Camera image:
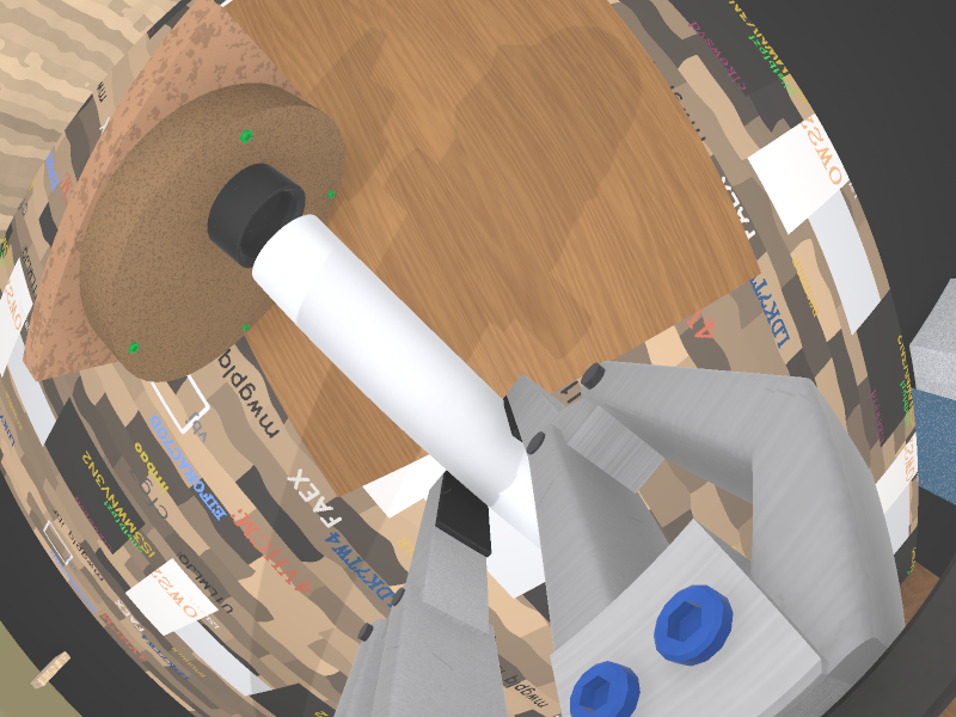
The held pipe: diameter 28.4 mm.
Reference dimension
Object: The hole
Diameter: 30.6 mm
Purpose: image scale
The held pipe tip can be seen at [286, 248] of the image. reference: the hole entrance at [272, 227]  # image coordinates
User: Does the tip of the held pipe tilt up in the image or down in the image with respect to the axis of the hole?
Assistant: Up

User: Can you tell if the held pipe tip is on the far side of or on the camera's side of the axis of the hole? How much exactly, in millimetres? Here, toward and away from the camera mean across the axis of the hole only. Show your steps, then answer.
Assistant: Tip at [286, 248], hole at [272, 227]
Gap along the axis ≈ 20.2 mm
Pushed straight in, it lands at [245, 217]
Its miss has a component of 27.8 px towards the camera
Scale that way ≈ 1.31 px/mm
Offset = 27.8 / 1.31 = 21.2 mm
Answer: Camera's side, 21.2 mm

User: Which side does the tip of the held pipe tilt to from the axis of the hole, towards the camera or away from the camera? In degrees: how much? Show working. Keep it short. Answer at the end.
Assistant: If it were straight, the held pipe would be seen about 65° from end-on
It's seen about 67° from end-on
Its tail end leans 67 - 65 = 2° away from the camera, so its tip points towards the camera
Answer: Towards, 2°
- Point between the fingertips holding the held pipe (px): [494, 450]
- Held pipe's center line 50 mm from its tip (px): [393, 357]
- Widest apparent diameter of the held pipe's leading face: 88 px
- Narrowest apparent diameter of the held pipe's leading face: 34 px
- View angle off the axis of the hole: 62°
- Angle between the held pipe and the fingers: 90°
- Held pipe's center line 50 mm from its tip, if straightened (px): [407, 341]
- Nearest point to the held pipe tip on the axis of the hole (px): [309, 256]
